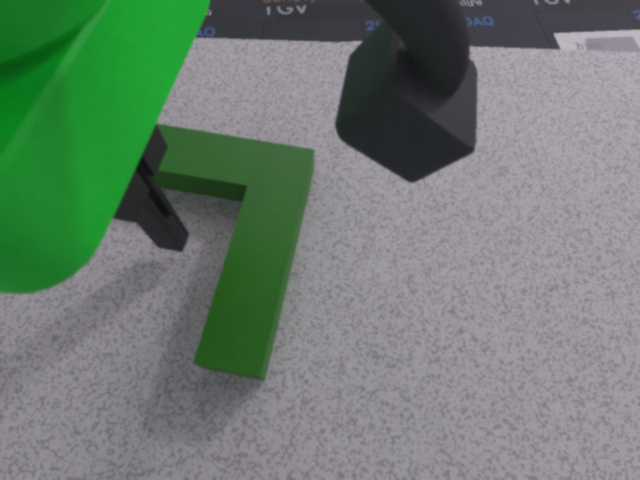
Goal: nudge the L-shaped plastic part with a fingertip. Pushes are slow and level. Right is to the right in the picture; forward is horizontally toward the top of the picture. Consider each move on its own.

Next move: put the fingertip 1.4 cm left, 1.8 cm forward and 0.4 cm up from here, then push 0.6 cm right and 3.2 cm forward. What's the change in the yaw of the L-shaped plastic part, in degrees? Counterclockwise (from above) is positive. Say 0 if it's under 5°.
-15

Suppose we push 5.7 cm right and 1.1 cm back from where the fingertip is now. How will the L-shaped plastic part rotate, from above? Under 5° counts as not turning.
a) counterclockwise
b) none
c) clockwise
a

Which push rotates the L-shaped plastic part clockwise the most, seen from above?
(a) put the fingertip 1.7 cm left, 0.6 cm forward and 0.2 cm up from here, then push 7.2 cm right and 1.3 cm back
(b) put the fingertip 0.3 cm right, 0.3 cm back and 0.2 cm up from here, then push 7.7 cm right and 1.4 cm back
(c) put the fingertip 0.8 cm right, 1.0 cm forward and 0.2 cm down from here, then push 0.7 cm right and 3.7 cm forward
(c)

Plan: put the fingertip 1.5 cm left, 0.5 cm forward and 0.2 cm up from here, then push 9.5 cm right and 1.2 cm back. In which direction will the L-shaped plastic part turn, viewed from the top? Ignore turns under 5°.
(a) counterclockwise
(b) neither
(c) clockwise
a

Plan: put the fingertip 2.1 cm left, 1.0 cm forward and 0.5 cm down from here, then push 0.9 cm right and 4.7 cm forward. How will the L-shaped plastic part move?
It slides, and turns clockwise by about 20° (seen from above).

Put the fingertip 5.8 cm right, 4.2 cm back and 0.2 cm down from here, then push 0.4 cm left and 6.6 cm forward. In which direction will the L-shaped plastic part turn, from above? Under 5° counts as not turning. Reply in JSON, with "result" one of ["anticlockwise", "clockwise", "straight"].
{"result": "straight"}

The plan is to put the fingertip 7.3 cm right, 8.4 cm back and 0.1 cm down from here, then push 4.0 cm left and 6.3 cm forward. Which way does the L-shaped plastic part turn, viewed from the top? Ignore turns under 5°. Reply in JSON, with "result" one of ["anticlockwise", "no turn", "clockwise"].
{"result": "clockwise"}

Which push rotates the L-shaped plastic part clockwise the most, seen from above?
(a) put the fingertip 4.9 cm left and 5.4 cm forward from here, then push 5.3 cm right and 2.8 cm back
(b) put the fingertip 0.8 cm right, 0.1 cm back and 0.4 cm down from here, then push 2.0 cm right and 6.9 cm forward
(b)
